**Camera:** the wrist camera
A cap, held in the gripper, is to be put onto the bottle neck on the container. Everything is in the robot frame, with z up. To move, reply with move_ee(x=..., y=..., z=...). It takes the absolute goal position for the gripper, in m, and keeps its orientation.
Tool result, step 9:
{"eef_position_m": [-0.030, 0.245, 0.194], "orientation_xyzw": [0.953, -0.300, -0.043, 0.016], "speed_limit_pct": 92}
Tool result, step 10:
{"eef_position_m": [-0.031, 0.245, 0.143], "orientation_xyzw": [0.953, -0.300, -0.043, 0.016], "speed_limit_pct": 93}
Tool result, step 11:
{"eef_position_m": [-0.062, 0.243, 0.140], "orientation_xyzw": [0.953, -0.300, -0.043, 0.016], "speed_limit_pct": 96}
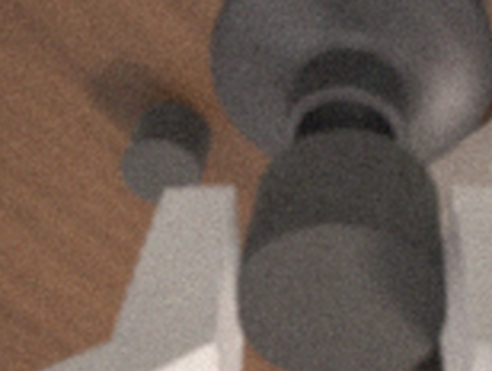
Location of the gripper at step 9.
[-0.030, 0.245, 0.194]

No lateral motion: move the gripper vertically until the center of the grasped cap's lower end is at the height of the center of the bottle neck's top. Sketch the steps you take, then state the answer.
Now at [-0.062, 0.243, 0.140]
Move by [0.000, 0.000, -0.018]
x: -0.062 + 0.000 = -0.062
y: 0.243 + 0.000 = 0.243
z: 0.140 - 0.018 = 0.122
Answer: move_ee(x=-0.062, y=0.243, z=0.122)

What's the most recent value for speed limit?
96%
